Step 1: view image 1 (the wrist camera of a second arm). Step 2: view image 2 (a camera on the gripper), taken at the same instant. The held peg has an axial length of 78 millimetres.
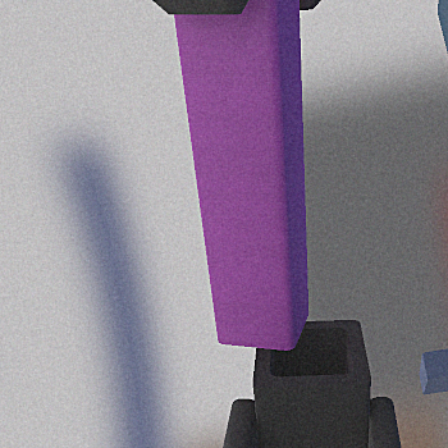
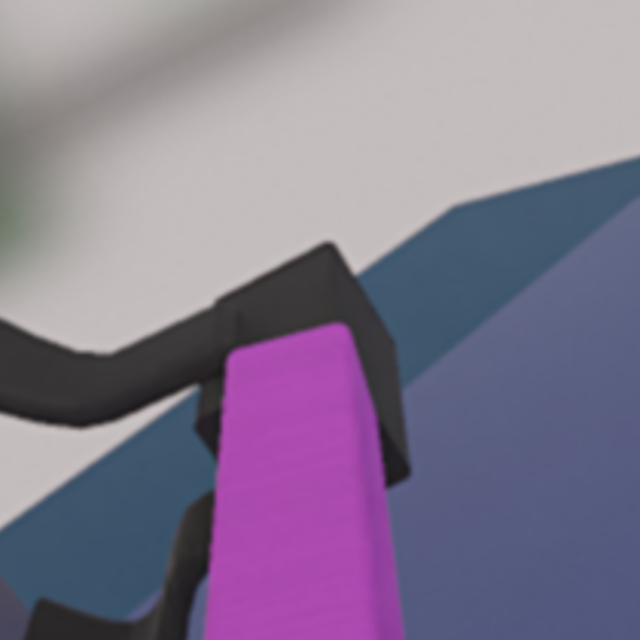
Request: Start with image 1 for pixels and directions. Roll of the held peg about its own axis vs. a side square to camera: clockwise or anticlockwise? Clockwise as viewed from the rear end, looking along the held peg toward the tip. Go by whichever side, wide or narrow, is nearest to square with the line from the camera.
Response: clockwise
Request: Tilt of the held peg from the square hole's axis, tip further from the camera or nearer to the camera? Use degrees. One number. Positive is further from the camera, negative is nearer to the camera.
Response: -1
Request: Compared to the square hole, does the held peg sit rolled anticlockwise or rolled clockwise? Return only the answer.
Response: clockwise
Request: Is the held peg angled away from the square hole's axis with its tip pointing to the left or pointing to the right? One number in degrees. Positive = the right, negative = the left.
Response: 0
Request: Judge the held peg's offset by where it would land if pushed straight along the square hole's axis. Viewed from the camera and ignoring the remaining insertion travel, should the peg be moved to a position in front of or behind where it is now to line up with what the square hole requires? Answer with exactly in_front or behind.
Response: in_front
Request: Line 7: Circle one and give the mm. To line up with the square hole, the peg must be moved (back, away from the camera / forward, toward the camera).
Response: Forward, toward the camera, 5 mm
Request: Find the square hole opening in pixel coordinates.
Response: [310, 350]
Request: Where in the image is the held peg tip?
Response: [265, 326]
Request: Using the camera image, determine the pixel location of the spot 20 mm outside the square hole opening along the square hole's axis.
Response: [307, 247]
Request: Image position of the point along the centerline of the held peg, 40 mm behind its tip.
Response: [246, 90]
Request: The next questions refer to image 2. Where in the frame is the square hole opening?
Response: [304, 450]
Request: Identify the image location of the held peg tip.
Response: [303, 391]
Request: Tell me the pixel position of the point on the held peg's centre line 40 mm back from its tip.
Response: [309, 615]
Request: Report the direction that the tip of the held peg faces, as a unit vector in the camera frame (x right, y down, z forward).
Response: [-0.08, -0.53, 0.84]
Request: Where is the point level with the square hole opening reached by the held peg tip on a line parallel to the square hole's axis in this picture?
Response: [303, 380]
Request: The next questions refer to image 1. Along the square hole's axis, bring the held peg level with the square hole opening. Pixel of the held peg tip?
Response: [266, 337]
